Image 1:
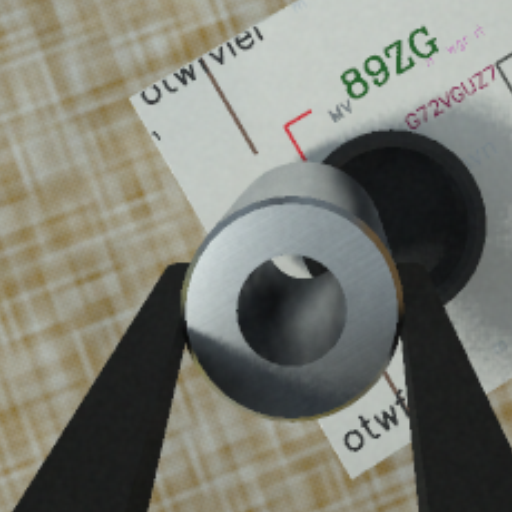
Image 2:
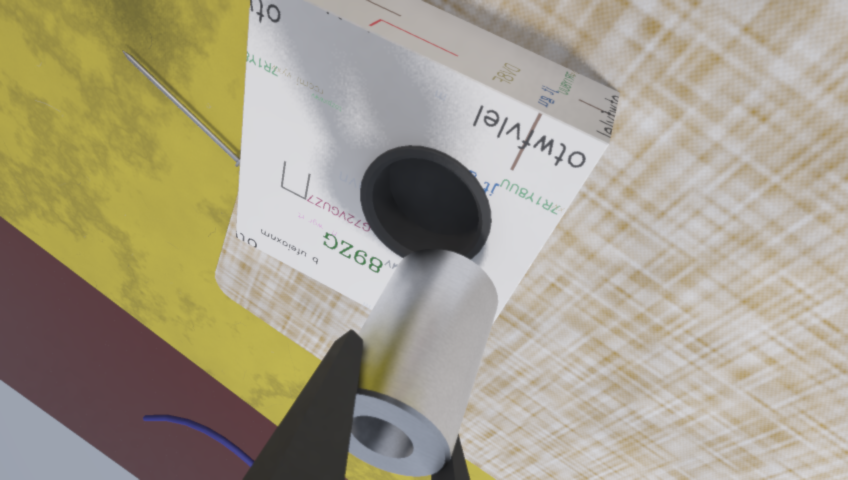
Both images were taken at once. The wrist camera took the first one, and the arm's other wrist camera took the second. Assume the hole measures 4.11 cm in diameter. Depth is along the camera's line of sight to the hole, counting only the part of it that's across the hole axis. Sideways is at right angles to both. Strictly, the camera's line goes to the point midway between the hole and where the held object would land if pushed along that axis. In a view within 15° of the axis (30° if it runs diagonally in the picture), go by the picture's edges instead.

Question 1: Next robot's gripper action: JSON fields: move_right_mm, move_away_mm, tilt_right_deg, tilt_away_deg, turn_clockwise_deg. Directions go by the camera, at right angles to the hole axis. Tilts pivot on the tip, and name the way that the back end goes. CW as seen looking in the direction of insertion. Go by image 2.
{"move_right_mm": -21.2, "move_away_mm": -10.0, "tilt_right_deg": -3, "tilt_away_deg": -1, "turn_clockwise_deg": 0}
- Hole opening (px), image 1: (393, 225)
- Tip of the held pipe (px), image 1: (304, 239)
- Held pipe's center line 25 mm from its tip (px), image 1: (300, 264)
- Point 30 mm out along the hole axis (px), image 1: (410, 250)
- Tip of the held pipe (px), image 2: (444, 291)
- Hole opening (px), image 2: (422, 212)
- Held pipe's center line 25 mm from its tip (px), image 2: (420, 346)
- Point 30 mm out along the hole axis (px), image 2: (386, 262)
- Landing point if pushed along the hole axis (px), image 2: (460, 261)
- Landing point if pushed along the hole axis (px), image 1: (303, 226)
